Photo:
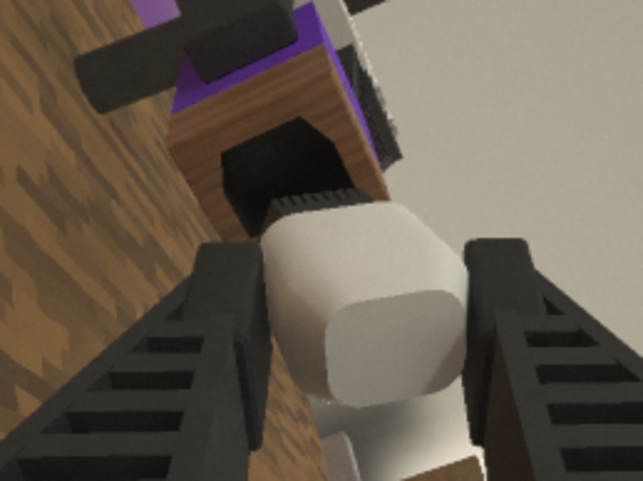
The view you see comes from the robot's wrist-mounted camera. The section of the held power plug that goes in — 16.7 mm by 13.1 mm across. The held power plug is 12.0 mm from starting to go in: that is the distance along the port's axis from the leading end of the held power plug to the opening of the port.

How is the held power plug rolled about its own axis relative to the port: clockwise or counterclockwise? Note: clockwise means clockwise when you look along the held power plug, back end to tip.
Clockwise
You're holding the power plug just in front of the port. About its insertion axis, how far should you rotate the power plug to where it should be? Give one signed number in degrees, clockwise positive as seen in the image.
-21°
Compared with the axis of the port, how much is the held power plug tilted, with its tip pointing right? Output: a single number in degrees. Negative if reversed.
-10
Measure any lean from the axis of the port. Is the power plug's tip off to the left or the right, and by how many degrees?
The left, 10°
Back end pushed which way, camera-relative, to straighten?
Away from the camera.
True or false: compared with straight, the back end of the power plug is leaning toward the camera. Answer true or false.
true
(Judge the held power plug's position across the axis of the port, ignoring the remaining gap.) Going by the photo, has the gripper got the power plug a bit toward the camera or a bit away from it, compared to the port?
A bit away from the camera, 4.4 mm.
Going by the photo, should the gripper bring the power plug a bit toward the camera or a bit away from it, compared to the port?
A bit toward the camera, 4.4 mm.
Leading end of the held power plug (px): (320, 240)
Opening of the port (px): (282, 176)
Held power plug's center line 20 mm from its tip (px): (360, 297)
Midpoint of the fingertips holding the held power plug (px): (364, 297)
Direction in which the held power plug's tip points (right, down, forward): [-0.28, -0.43, 0.86]
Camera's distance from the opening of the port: 12.3 cm
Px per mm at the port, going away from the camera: 6.7
